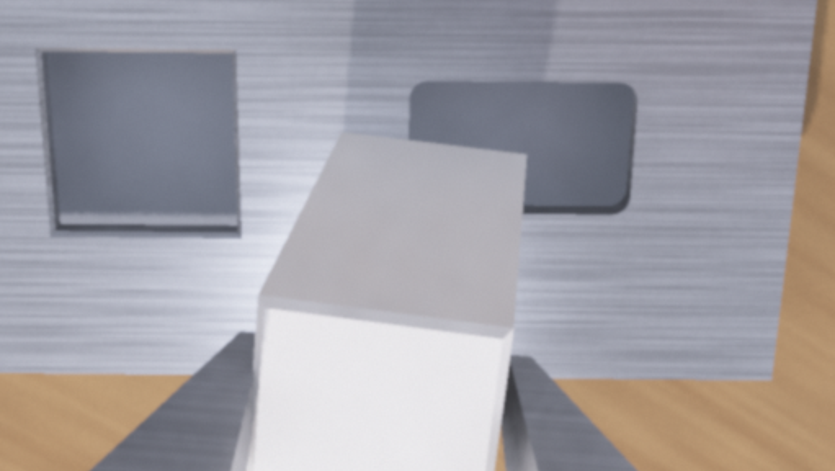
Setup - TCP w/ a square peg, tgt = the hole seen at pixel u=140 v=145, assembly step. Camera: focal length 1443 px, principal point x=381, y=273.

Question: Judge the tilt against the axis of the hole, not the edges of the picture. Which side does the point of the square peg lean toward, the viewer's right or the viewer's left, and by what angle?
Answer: The viewer's right, 6°
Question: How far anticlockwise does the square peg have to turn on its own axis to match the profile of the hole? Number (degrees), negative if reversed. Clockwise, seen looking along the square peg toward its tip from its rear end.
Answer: +5
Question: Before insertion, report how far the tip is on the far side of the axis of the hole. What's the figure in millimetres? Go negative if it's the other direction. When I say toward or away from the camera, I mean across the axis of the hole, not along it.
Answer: +2
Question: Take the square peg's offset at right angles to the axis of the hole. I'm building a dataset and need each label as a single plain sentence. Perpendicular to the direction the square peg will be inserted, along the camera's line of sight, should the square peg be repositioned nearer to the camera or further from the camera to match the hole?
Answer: It should be repositioned nearer to the camera.
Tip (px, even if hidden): x=424, y=228
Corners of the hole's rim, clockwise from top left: x=40, y=52, x=231, y=54, x=237, y=234, x=54, y=232
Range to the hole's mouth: 21.3 cm
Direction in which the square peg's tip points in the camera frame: [0.11, -0.36, 0.92]
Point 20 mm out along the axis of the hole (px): x=116, y=188
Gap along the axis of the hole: 3 mm
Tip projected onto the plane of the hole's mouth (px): x=424, y=222
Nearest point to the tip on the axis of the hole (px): x=137, y=151
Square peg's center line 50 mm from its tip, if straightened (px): x=434, y=377
